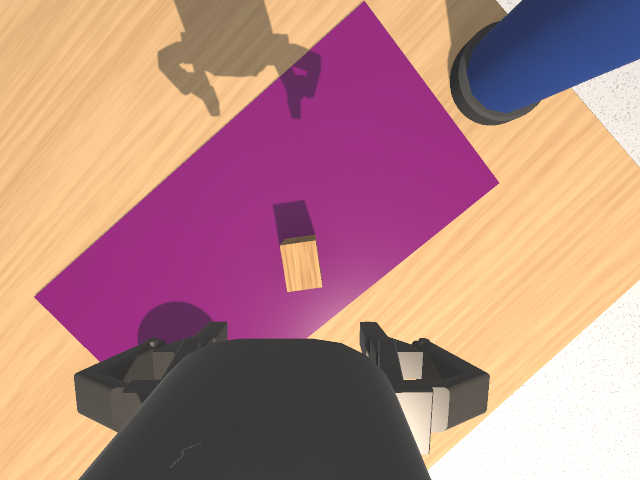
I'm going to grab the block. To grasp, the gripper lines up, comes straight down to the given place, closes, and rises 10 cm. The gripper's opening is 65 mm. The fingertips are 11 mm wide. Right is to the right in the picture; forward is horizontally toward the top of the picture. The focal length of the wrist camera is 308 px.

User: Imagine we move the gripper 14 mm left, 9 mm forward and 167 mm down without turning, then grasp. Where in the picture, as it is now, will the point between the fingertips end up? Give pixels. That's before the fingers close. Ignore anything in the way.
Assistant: (291, 253)

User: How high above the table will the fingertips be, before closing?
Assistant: 12 mm

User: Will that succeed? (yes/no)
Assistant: yes
